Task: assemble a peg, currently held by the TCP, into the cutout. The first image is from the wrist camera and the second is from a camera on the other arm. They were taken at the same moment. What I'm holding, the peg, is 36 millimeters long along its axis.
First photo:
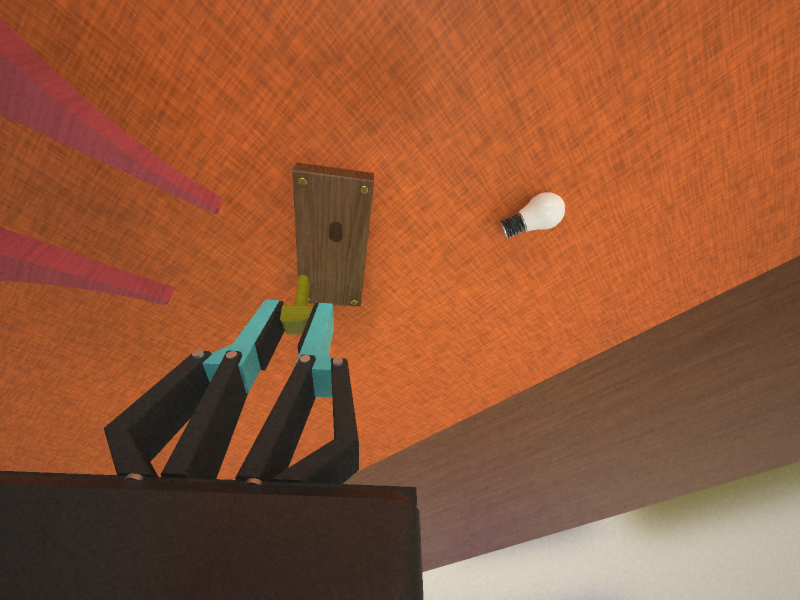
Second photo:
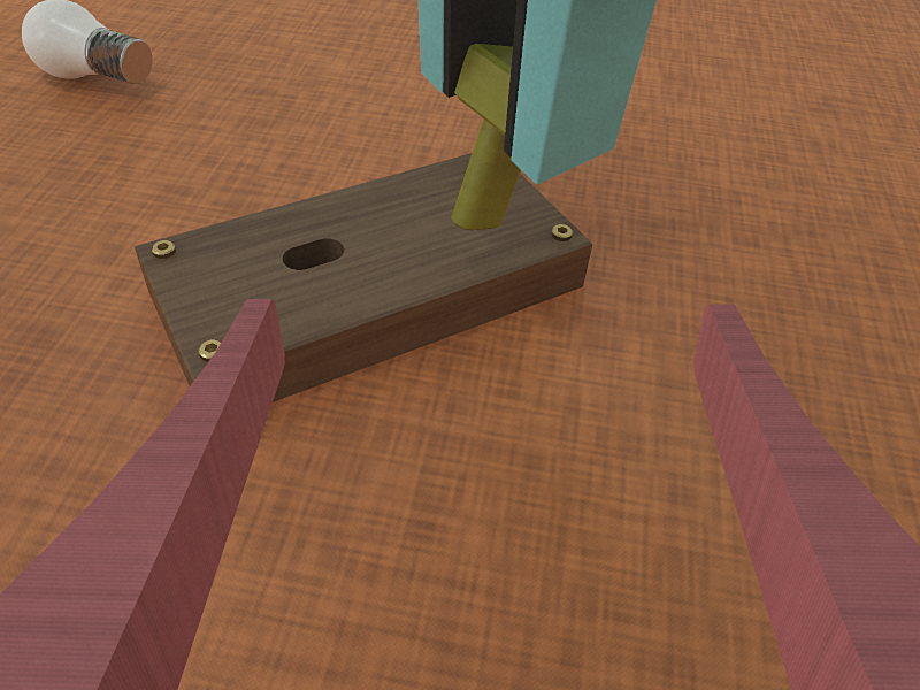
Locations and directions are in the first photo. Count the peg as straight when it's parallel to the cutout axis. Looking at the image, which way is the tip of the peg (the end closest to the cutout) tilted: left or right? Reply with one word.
left

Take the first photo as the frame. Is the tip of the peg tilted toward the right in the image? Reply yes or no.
no

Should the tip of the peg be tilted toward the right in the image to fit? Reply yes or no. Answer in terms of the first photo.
yes

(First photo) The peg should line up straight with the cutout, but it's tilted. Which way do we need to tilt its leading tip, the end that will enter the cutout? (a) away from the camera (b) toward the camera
a

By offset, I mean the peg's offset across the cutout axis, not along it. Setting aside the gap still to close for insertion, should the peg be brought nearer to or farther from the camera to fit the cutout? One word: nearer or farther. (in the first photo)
nearer

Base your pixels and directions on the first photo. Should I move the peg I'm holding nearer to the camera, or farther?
I should move it nearer.

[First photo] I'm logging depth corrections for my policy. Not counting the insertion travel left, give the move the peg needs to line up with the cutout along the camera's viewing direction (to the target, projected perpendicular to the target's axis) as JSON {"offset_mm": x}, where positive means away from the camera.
{"offset_mm": -34.0}

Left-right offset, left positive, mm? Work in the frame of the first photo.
13.1 mm

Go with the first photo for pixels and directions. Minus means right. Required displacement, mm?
-13.1 mm

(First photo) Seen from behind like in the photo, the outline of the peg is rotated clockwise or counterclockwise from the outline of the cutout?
counterclockwise

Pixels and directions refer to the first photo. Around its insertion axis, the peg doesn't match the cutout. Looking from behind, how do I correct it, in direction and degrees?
Clockwise by 5°
